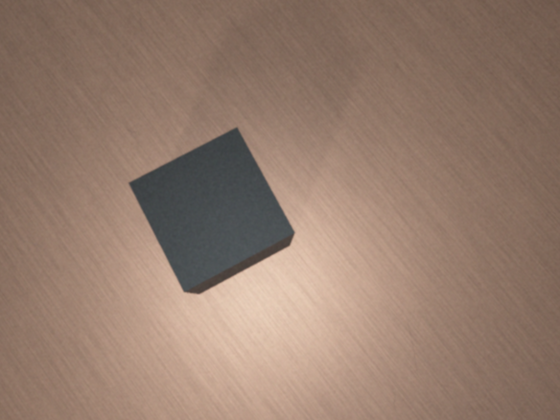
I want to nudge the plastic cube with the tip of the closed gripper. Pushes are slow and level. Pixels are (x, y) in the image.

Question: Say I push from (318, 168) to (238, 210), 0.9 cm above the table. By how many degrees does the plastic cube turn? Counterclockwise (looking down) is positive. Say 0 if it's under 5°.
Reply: 0

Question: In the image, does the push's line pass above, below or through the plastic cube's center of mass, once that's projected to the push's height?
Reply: Through it

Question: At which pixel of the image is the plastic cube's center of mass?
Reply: (216, 217)
